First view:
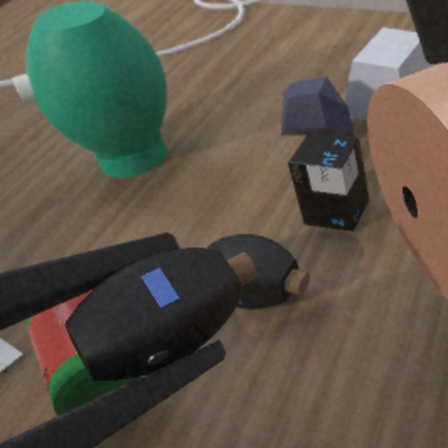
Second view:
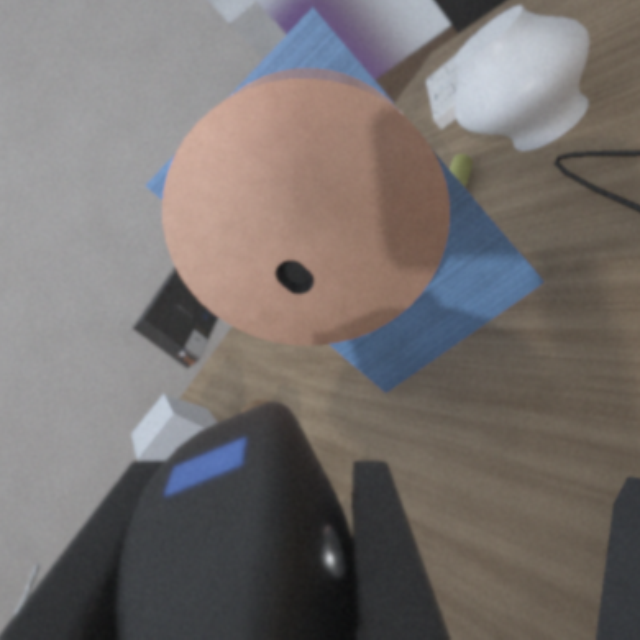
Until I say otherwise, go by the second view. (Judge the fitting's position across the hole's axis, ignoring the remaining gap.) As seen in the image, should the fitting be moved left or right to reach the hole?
Right
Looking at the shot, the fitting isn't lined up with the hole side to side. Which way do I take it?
Right
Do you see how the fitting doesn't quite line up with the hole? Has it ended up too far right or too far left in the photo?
It's ended up too far left.
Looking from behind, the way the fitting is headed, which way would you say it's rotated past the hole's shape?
Clockwise.
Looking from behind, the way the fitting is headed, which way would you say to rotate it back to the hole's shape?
Counterclockwise.
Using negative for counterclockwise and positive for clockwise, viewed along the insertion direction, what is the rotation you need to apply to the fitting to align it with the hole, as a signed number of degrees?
-20°
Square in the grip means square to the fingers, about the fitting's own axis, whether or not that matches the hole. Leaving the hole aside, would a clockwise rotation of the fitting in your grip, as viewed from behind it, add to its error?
No
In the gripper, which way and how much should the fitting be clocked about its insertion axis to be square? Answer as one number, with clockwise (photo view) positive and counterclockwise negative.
23°
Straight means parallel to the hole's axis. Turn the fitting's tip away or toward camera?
toward
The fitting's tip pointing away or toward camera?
away
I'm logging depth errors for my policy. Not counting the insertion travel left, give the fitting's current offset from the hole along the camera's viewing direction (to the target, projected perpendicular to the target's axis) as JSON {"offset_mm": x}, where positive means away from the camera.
{"offset_mm": 1.9}
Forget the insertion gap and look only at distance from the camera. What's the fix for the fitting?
Move it toward the camera.
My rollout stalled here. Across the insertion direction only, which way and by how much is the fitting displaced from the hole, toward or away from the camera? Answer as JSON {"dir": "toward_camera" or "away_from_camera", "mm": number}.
{"dir": "away_from_camera", "mm": 1.9}
